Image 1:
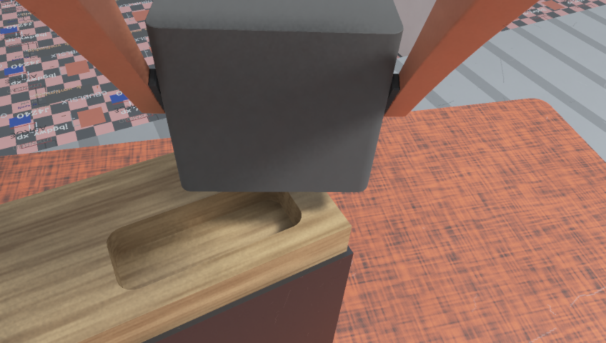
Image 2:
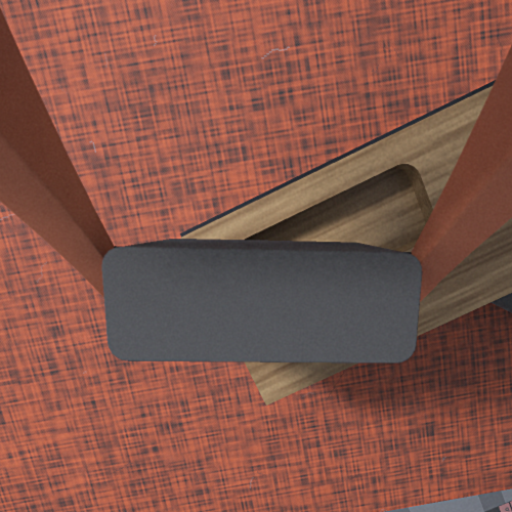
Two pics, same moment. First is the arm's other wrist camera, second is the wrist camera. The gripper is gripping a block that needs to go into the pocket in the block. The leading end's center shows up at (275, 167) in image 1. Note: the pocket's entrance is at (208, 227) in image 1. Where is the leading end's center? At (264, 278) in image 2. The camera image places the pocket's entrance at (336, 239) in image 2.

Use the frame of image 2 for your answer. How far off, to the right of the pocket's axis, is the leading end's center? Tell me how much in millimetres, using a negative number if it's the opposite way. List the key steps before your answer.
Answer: Leading end at (264, 278), pocket at (336, 239)
Gap along the axis ≈ 16.6 mm
Pushed straight in, it lands at (265, 272)
Its miss has a component of 71.8 px left
Scale that way ≈ 3.38 px/mm
Offset = 71.8 / 3.38 = 21.2 mm
=> -21.2

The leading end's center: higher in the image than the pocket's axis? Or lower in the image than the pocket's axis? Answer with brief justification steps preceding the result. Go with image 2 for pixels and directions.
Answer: Leading end at (264, 278), pocket at (336, 239)
Gap along the axis ≈ 16.6 mm
Pushed straight in, it lands at (265, 272)
Its miss has a component of 32.6 px toward the bottom of the picture
Scale that way ≈ 3.46 px/mm
Offset = 32.6 / 3.46 = 9.4 mm
=> Lower

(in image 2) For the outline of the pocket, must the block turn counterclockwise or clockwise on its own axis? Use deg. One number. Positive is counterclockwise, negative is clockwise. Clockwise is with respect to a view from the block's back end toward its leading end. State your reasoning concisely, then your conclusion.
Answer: Across its leading end, its midline runs from (160, 276) to (366, 280)
Matched to the pocket, that would run from (173, 322) to (358, 233)
So it's rolled about 26° clockwise
=> 26

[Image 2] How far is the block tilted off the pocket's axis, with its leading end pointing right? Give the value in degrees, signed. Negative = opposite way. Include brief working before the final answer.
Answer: Leading end at (264, 278)
50 mm back along its center line: (264, 306)
If it were straight, that would be at (264, 306)
The difference has a component of 0.0 px right
At about 5.7 px/mm, that's 0.0 / 5.7 = 0.0 mm
Its back end leans asin(0.0 / 50) = 0° that way
=> 0
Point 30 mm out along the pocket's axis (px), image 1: (196, 158)
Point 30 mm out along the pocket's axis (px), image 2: (353, 243)
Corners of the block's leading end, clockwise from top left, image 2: (159, 238), (368, 242), (364, 316), (162, 313)
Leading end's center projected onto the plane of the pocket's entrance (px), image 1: (275, 202)
